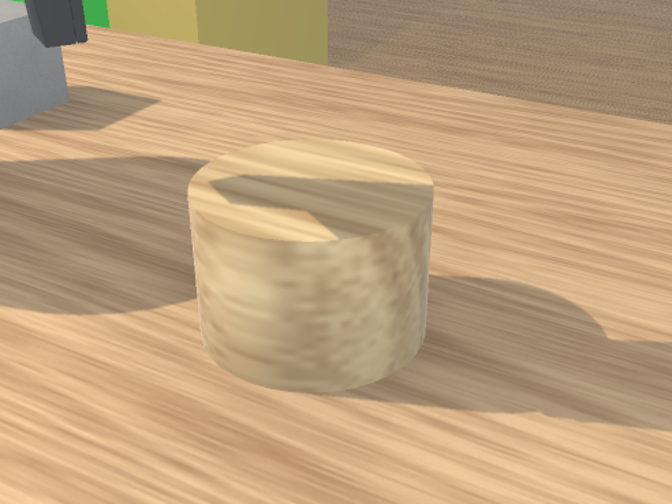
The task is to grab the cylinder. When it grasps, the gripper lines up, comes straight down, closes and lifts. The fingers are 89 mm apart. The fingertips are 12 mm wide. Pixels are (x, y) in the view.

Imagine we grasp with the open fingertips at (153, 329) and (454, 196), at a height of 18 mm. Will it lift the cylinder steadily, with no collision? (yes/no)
yes
